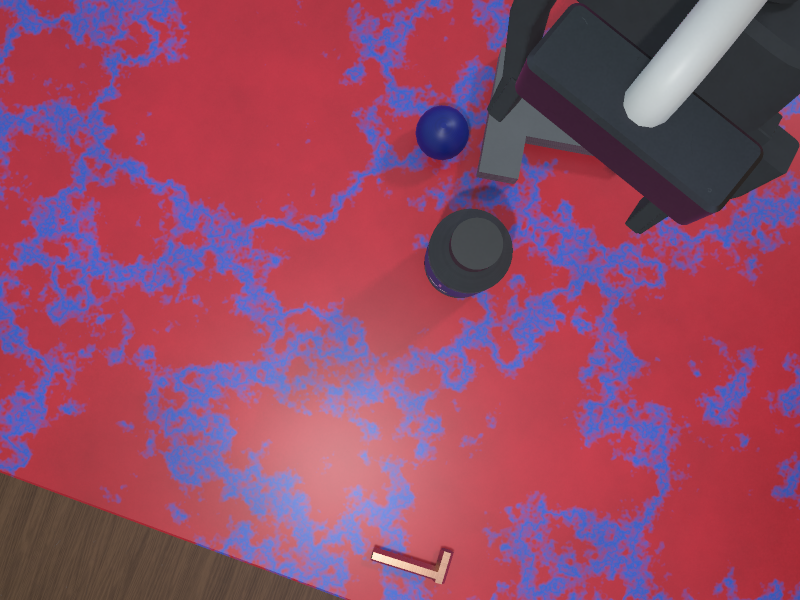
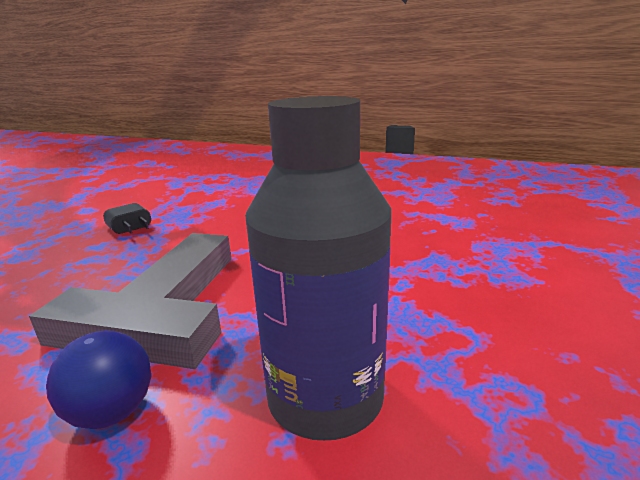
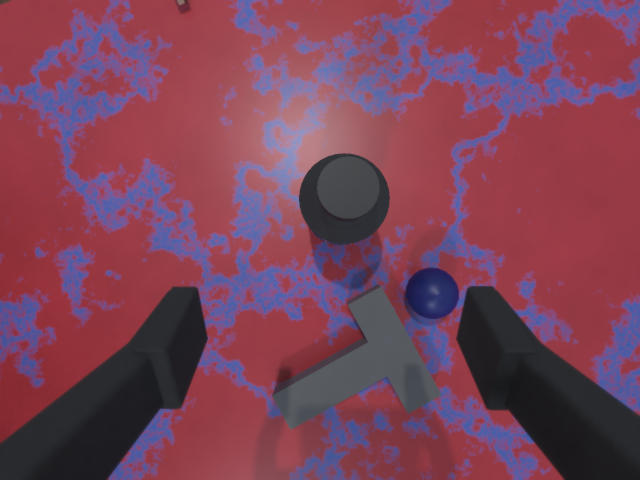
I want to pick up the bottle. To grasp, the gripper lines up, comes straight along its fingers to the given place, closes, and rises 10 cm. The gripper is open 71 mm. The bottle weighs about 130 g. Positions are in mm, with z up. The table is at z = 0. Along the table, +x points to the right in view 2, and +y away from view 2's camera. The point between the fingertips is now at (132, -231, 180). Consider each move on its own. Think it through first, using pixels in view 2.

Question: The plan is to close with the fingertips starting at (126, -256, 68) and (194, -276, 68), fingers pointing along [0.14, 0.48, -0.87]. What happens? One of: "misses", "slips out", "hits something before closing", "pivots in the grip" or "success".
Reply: Open fingertips: (230, 236) and (422, 254)
Their height above the table: 68 mm
Way in: clear.
The fingers overlap it by 45 mm from their tips.
Width at the pads: 48 mm
Once gripped, the pads press on it head-on.
Weight: about 130 g
Center of mass: (321, 289)
The pads can hold that.
Answer: success

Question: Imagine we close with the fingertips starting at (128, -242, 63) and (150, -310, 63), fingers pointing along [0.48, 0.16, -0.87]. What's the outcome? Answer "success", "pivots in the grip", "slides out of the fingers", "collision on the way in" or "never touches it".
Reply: Open fingertips: (243, 231) and (283, 331)
Their height above the table: 63 mm
Way in: clear.
The fingers overlap it by 17 mm from their tips.
They meet a corner or a slope.
That's too steep for friction to hold.
Answer: slides out of the fingers

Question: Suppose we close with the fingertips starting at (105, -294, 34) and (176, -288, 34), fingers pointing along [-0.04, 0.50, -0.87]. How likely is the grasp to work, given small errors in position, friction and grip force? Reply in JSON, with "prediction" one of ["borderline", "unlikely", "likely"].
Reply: Open fingertips: (158, 376) and (369, 360)
Their height above the table: 34 mm
Way in: a finger hits the bottle at (370, 321).
Answer: {"prediction": "unlikely"}

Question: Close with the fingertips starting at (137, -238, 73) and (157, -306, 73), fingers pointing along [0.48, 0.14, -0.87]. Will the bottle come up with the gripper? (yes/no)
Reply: Open fingertips: (263, 204) and (309, 291)
Their height above the table: 73 mm
Way in: clear.
The fingers overlap it by 19 mm from their tips.
Width at the pads: 46 mm
Once gripped, the pads press on it about 15° from head-on.
Weight: about 130 g
Center of mass: (321, 289)
The pads can hold that.
Answer: yes

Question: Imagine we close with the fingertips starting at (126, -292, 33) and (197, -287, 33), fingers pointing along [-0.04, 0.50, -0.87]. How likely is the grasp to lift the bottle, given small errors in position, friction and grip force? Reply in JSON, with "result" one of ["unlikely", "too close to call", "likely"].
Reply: Open fingertips: (223, 374) and (430, 357)
Their height above the table: 33 mm
Way in: clear.
The fingers overlap it by 20 mm from their tips.
They meet a corner or a slope.
That's too steep for friction to hold.
Answer: {"result": "unlikely"}

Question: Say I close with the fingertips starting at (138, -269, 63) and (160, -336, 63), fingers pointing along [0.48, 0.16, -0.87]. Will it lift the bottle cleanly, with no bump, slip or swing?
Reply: Open fingertips: (259, 260) and (321, 409)
Their height above the table: 63 mm
Way in: a finger hits the bottle at (249, 208).
Answer: No.

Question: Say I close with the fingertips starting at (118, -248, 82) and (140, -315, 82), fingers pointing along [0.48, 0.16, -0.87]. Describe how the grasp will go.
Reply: Open fingertips: (209, 194) and (233, 283)
Their height above the table: 82 mm
Way in: clear.
Between the pads: nothing. They close 5 mm short of it.
Answer: The fingers miss it, and close on air.
